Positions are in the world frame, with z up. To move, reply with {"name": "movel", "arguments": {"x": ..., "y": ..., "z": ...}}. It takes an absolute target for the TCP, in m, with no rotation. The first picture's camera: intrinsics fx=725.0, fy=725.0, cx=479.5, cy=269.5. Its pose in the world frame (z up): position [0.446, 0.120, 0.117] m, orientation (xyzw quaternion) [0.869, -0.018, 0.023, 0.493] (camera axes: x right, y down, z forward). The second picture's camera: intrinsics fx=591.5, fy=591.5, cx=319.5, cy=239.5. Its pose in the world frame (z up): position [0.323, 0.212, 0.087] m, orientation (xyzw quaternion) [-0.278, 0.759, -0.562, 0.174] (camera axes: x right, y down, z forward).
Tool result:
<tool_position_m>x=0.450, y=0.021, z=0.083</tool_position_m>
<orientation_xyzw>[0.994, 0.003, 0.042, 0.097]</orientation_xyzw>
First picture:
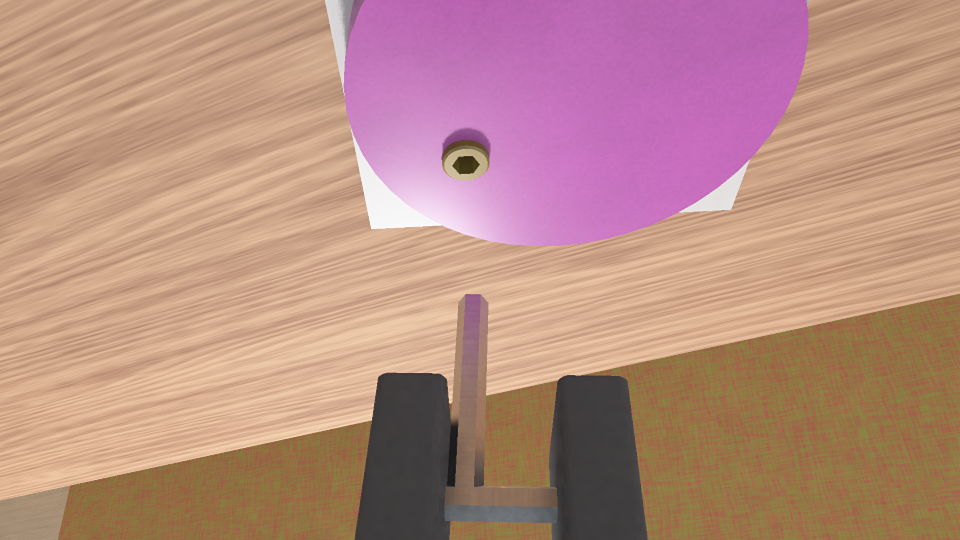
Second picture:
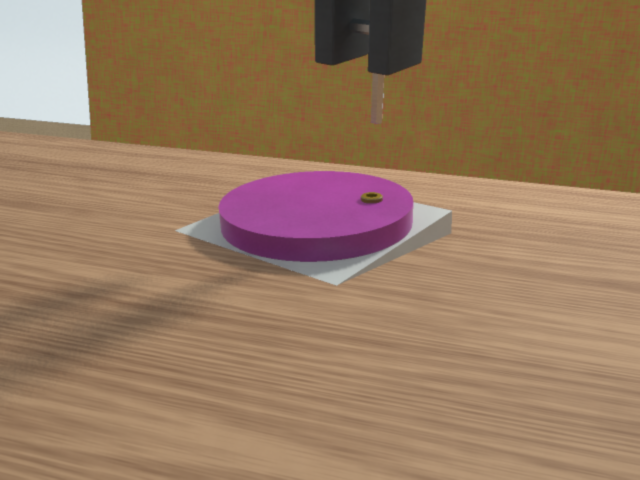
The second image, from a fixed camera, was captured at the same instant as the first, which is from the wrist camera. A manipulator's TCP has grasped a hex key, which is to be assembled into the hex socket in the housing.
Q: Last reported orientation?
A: [0.994, 0.003, 0.042, 0.097]
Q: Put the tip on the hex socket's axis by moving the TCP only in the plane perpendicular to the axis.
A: {"name": "movel", "arguments": {"x": 0.450, "y": 0.024, "z": 0.083}}
